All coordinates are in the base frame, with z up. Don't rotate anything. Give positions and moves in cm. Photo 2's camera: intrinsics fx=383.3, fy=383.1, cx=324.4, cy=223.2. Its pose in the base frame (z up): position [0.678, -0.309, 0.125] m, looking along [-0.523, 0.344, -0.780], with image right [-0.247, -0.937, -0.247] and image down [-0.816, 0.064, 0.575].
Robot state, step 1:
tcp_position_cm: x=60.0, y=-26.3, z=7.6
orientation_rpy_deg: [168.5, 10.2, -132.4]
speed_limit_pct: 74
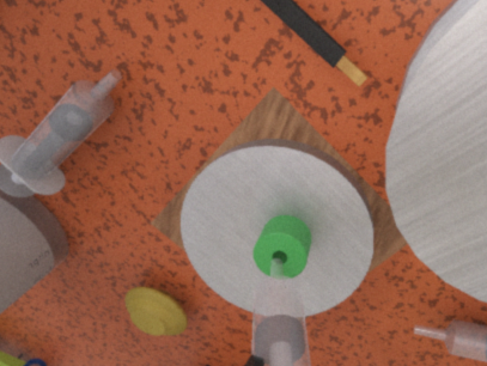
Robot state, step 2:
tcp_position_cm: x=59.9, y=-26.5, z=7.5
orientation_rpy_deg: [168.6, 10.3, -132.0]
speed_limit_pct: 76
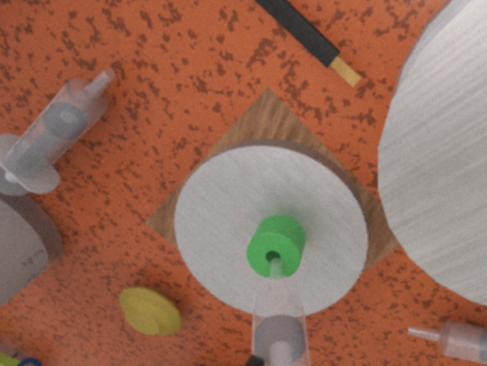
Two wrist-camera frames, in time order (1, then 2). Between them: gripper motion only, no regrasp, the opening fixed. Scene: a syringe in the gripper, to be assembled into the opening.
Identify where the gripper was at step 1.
x=60.0, y=-26.3, z=7.6
